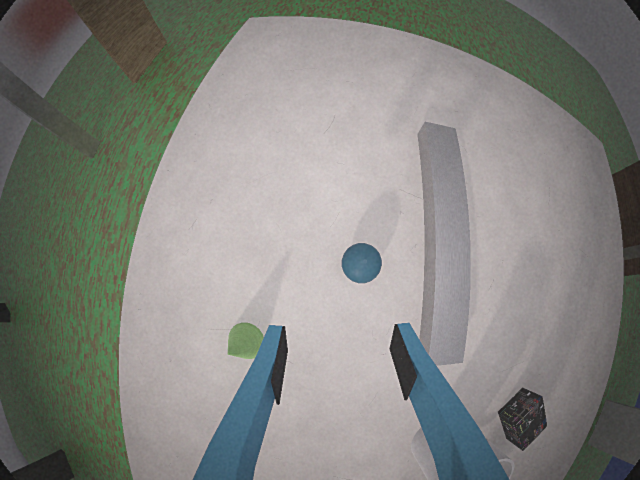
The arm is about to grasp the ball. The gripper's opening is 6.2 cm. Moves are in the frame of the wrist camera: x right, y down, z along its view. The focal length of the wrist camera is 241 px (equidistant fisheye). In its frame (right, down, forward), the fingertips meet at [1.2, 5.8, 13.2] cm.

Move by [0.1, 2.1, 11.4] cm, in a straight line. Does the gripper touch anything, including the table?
Yes
